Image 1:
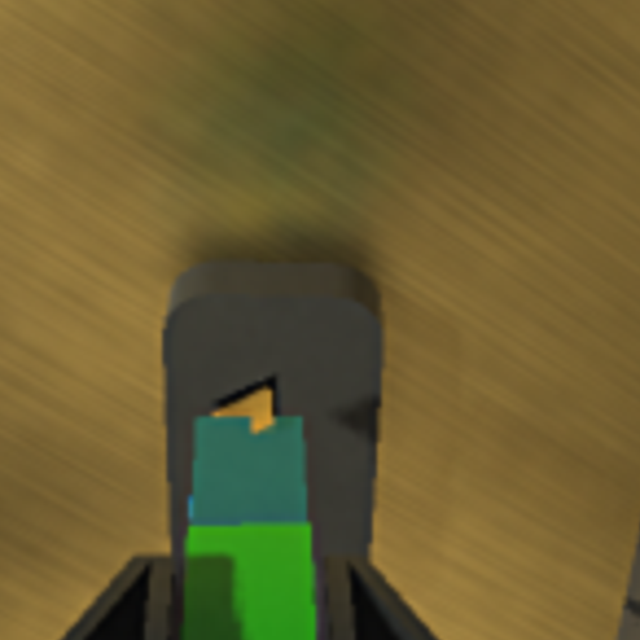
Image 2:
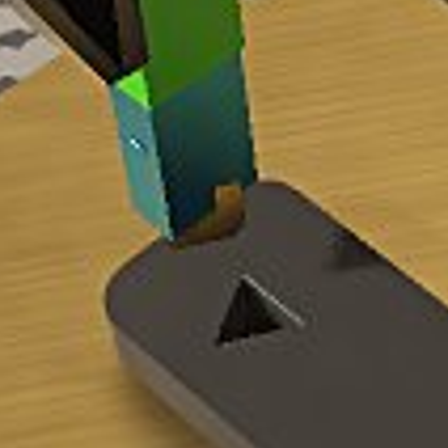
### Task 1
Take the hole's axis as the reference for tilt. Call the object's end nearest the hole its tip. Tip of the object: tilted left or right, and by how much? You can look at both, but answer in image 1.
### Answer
Left by 2.6°

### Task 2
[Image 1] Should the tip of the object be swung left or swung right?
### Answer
It should be swung right.

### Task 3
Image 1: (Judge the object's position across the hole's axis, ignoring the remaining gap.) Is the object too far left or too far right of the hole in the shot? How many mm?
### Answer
Left, 0.7 mm

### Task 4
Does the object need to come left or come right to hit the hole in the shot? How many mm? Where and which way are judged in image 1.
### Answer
Right, 0.7 mm

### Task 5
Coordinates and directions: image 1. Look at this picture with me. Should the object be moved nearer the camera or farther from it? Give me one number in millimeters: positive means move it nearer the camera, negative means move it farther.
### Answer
-5.8 mm

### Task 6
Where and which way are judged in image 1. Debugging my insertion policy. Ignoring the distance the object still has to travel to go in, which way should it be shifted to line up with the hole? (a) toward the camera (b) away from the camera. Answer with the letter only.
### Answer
b

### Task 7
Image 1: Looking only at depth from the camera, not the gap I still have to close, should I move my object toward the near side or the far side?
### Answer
Toward the far side.
